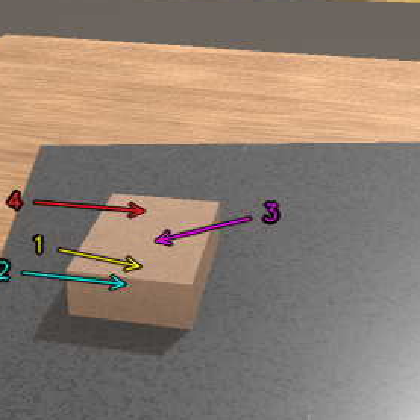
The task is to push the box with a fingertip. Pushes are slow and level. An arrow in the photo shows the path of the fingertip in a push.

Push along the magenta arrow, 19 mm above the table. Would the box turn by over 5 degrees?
Yes
